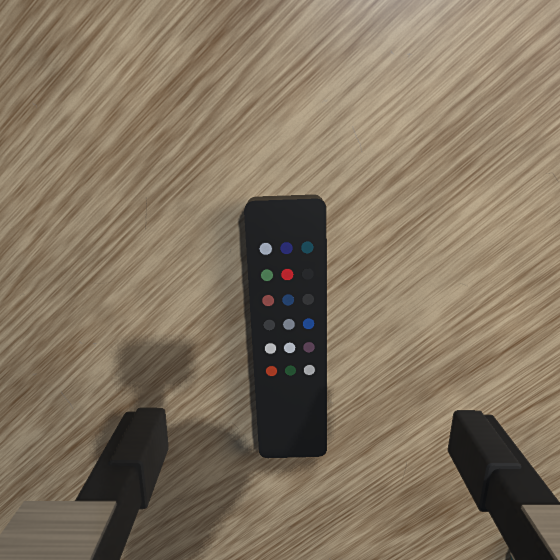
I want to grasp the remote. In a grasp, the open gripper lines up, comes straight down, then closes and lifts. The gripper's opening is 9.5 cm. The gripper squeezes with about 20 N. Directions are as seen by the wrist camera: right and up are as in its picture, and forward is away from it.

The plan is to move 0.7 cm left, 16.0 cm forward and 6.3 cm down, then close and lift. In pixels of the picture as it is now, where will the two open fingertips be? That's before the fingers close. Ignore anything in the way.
(216, 438) and (350, 439)

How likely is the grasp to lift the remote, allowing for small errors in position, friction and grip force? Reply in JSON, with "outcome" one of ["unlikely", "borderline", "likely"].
{"outcome": "likely"}
